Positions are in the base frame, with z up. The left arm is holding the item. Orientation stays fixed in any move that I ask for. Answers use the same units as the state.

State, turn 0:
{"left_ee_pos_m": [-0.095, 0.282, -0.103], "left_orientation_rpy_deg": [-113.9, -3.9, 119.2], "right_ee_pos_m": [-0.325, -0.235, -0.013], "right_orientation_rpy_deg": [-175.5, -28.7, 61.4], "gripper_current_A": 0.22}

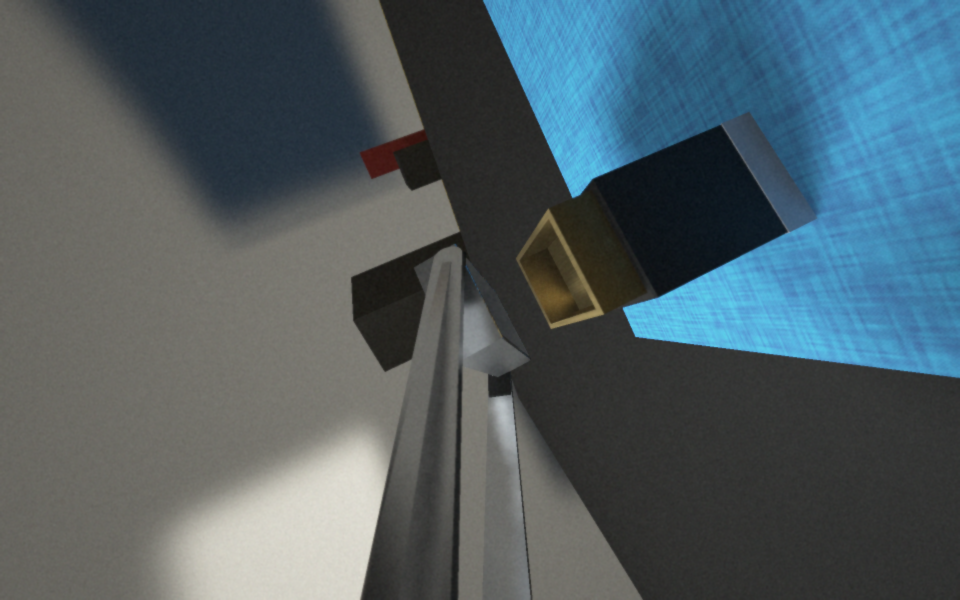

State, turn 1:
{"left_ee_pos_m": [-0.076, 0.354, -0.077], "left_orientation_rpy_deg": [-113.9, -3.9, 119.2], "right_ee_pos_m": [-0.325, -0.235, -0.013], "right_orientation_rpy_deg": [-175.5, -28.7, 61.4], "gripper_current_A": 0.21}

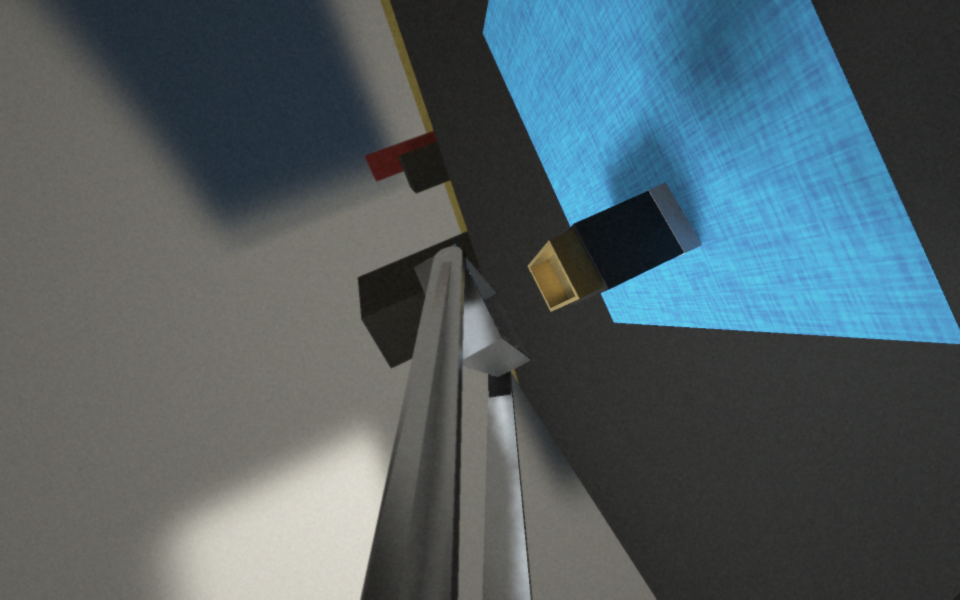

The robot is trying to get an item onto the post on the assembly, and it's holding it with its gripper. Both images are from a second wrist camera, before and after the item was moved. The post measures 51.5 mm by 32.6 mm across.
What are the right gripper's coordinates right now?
[-0.325, -0.235, -0.013]
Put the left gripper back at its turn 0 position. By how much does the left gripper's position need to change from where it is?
[-0.019, -0.072, -0.026]
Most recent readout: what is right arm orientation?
[-175.5, -28.7, 61.4]
